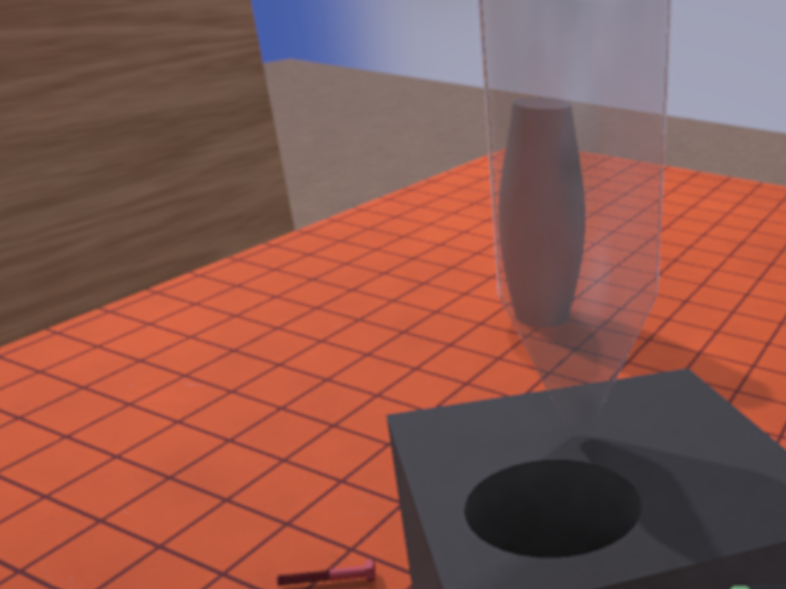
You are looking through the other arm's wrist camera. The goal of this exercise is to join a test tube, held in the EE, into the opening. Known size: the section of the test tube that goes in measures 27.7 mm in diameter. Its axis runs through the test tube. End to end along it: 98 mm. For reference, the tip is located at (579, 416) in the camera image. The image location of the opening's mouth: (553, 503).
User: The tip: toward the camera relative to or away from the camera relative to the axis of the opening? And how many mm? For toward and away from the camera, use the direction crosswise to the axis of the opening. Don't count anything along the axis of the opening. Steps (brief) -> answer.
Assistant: Tip at (579, 416), opening at (553, 503)
Gap along the axis ≈ 4.7 mm
Pushed straight in, it lands at (579, 437)
Its miss has a component of 65.6 px away from the camera
Scale that way ≈ 2.86 px/mm
Offset = 65.6 / 2.86 = 22.9 mm
So: Away, 22.9 mm
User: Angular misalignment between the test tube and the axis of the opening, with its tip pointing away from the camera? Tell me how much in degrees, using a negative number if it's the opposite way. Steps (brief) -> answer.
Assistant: Tip at (579, 416)
50 mm back along its center line: (576, 133)
If it were straight, that would be at (577, 132)
The difference has a component of 1.3 px toward the camera
At about 0.9 px/mm, that's 1.3 / 0.9 = 1.4 mm
Its tail end leans asin(1.4 / 50) = 2° that way, so its tip points away from the camera
So: 2
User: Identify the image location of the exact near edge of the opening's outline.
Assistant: (552, 558)
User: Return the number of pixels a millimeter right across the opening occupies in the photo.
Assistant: 6.0
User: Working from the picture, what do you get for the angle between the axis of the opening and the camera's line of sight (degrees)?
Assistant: 56°
